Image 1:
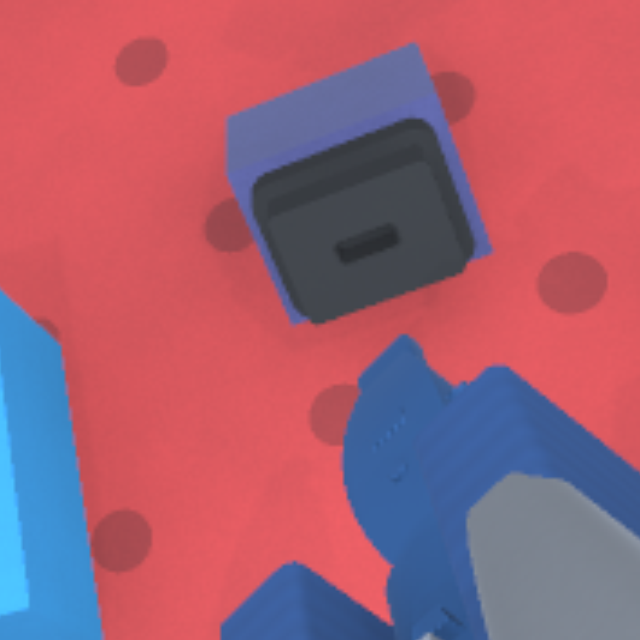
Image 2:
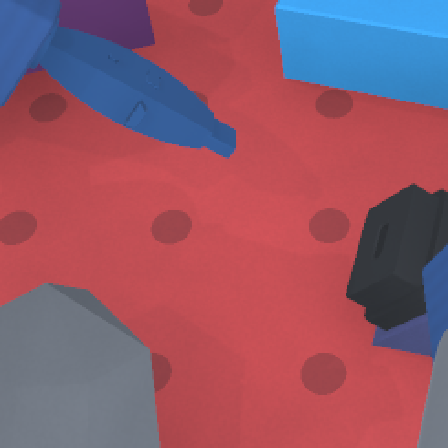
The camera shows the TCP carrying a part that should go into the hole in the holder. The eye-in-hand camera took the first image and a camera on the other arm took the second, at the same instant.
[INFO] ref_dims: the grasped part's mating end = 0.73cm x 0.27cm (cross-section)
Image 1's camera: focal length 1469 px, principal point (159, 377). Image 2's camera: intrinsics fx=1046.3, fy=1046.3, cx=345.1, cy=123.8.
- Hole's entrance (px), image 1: (367, 245)
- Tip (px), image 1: (388, 362)
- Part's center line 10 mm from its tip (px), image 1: (403, 408)
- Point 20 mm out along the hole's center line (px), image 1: (381, 315)
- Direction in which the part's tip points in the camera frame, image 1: [0.00, -0.45, 0.89]
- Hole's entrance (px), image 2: (380, 239)
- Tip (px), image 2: (231, 144)
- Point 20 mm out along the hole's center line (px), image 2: (295, 189)
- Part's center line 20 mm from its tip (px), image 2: (133, 90)
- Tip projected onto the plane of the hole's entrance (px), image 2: (387, 236)
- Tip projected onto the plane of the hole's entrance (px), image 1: (361, 229)
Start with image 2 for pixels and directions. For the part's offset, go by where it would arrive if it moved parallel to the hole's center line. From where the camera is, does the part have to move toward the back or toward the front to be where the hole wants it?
back
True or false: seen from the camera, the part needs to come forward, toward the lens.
False
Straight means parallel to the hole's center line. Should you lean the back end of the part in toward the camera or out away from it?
away
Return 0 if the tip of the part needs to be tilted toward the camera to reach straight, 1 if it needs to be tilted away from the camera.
0
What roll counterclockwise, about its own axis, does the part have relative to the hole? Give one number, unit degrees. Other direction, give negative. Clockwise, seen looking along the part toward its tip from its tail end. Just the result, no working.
27
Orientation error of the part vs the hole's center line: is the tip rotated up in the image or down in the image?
Up
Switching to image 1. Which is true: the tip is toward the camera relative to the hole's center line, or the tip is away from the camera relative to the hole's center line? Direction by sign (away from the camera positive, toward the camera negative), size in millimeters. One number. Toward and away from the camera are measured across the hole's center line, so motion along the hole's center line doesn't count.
-2.3
